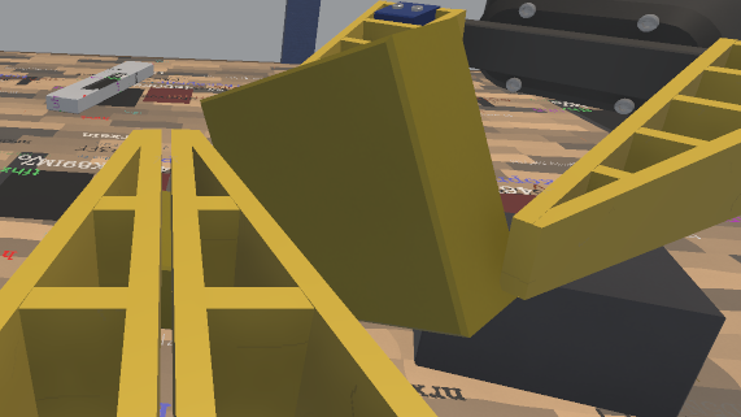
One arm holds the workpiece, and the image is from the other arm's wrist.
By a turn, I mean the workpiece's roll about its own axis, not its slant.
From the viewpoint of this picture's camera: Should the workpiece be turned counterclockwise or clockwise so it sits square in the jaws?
Clockwise
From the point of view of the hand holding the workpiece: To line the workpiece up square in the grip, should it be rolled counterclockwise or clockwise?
Counterclockwise
